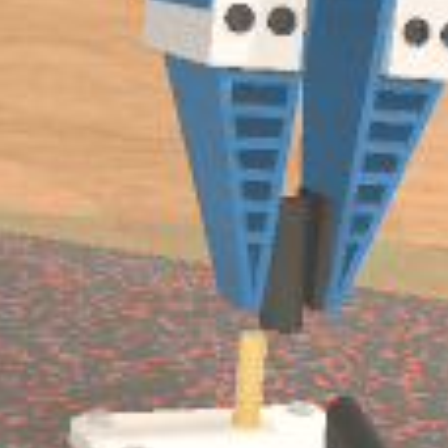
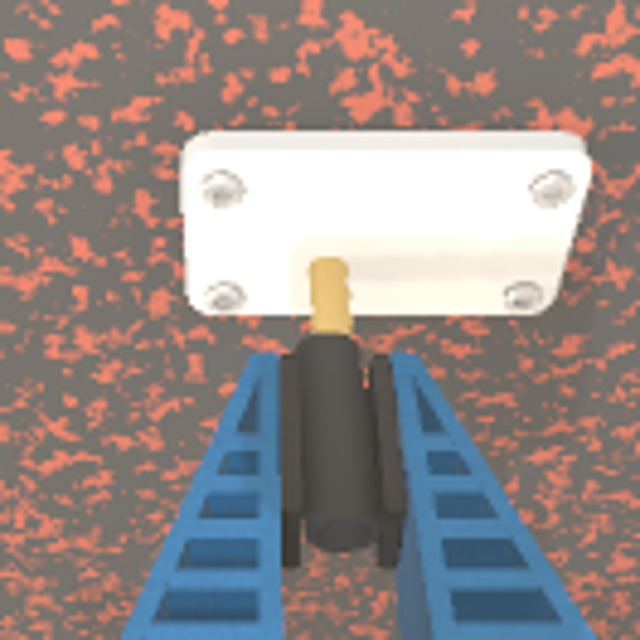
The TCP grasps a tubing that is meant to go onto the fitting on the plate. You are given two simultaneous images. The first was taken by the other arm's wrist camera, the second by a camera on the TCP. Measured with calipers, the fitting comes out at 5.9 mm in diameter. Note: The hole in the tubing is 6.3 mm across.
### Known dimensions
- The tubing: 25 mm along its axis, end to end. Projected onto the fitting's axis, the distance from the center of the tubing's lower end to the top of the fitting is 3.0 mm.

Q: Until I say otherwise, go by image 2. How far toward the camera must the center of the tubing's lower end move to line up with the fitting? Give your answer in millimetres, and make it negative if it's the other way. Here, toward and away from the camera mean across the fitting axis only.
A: -8.0

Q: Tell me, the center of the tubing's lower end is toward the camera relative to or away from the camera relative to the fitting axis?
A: Toward
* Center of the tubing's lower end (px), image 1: (280,328)
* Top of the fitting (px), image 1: (254,333)
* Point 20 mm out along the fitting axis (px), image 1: (262,233)
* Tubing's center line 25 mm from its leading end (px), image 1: (286,199)
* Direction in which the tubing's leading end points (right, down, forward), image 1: [-0.02, 0.99, 0.14]
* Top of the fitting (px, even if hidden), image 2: (335,371)
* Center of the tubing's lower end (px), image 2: (326,350)
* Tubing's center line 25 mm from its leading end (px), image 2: (343,533)
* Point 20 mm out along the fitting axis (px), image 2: (345,503)
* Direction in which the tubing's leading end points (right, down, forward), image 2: [-0.04, -0.75, 0.67]
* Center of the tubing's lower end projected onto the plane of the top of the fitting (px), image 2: (325,332)
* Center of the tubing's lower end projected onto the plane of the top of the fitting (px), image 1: (279,343)

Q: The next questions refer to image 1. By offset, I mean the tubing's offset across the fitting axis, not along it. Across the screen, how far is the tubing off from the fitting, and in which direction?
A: 5.0 mm to the right

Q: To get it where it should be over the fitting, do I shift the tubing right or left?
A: left
